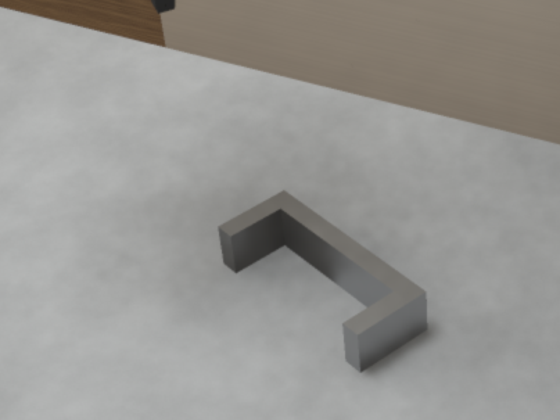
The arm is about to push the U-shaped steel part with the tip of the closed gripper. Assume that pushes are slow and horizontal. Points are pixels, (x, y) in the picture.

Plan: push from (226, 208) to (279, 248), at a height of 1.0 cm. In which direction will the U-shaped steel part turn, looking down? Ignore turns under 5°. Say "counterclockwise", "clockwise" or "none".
none
